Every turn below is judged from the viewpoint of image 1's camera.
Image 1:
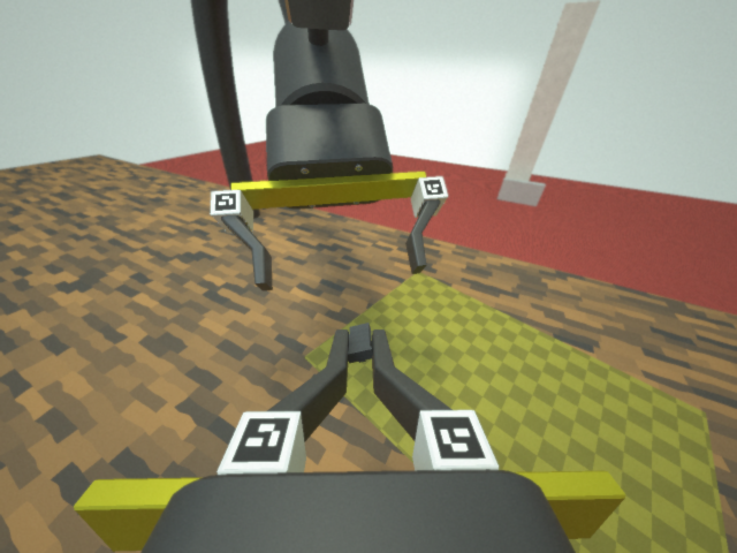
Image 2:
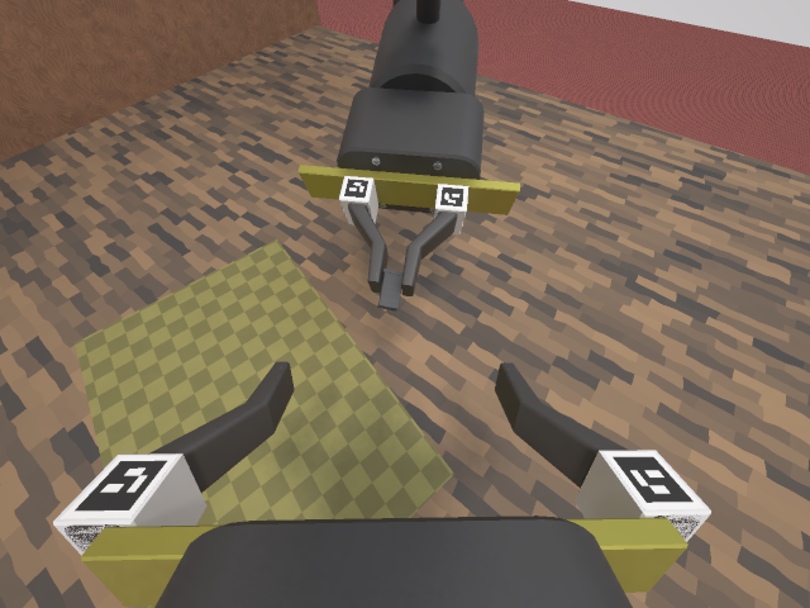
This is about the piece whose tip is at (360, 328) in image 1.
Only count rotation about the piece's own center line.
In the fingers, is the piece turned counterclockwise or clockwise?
counterclockwise
